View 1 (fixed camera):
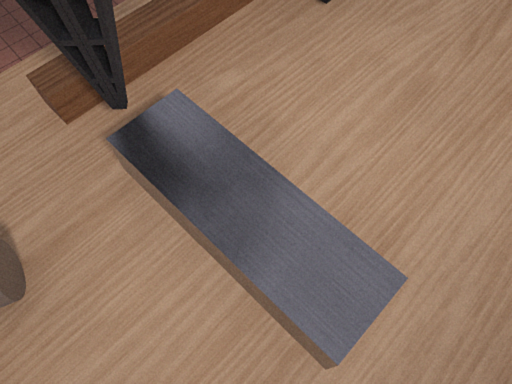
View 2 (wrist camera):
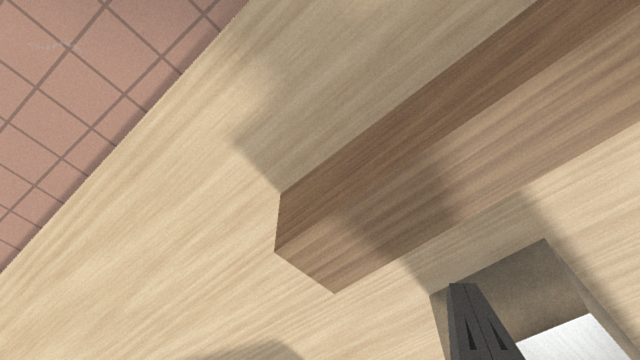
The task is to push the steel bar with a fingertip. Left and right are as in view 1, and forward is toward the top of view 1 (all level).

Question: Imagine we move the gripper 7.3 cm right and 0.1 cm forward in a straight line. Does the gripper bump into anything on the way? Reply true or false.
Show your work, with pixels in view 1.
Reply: Path of the gripper's tip: (120, 105) to (262, 104)
Height above the table: 1.8 cm to 1.8 cm
After 1.9 cm, a finger hits the steel bar at (163, 97).
Answer: true
